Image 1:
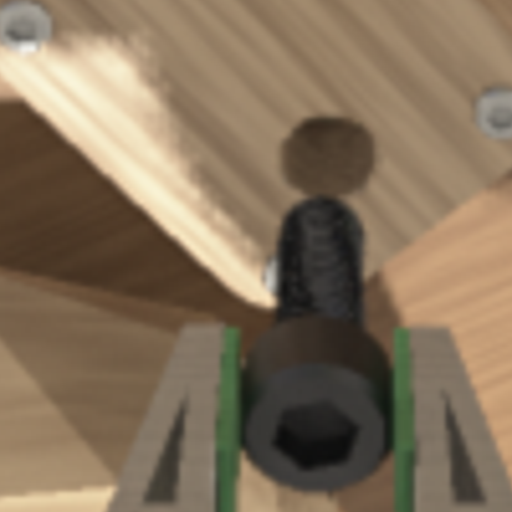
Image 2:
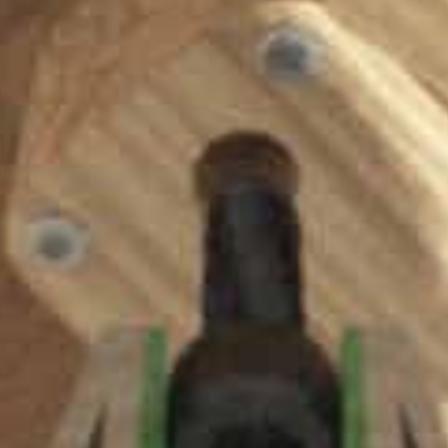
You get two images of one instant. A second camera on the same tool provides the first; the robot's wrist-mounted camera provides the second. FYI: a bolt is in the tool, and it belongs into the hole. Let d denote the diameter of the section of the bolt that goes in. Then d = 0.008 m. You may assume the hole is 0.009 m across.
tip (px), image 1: (321, 231)
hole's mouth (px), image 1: (327, 160)
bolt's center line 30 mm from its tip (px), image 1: (315, 426)
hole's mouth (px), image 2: (246, 181)
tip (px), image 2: (252, 222)
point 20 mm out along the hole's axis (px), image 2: (244, 310)
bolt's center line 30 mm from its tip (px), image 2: (254, 445)
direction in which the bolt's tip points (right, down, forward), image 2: [-0.01, -0.48, 0.88]
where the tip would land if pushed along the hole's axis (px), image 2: (253, 161)
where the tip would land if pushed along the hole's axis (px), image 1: (322, 178)

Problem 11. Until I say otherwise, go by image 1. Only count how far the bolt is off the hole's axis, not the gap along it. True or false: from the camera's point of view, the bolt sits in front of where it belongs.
False
